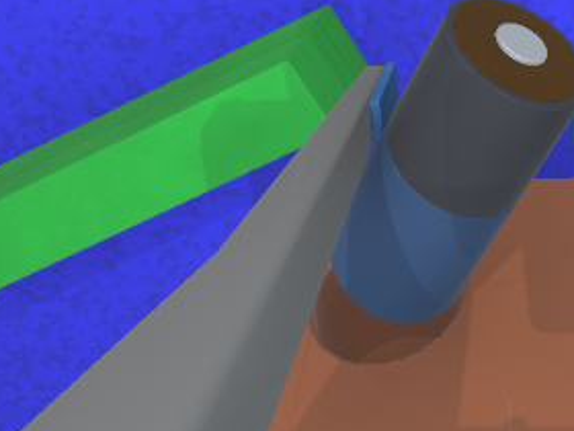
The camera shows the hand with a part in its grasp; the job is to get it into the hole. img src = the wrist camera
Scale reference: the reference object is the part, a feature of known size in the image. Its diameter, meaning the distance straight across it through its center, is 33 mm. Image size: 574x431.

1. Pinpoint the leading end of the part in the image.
(399, 249)

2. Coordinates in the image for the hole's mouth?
(391, 286)

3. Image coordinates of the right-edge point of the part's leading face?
(463, 252)

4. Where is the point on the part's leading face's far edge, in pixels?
(399, 188)

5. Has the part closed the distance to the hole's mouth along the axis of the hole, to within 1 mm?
no

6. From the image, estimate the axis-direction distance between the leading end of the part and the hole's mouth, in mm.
14 mm

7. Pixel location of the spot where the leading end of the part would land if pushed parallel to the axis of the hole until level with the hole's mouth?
(403, 297)

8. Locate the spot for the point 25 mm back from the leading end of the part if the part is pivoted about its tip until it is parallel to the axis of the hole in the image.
(392, 156)

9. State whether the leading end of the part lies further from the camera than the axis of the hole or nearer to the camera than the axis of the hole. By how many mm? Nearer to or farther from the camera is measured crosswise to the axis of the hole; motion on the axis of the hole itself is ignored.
nearer, 4 mm

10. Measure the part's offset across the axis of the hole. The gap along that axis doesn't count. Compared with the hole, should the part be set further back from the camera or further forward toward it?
Further back

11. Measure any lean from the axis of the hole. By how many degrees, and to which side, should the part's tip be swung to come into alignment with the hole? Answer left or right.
25.9 degrees, right

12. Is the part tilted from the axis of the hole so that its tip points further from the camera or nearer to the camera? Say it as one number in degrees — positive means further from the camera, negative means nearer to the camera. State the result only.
12.5

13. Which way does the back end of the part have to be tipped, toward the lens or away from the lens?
Away from the lens

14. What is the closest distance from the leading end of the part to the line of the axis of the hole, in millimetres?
5 mm
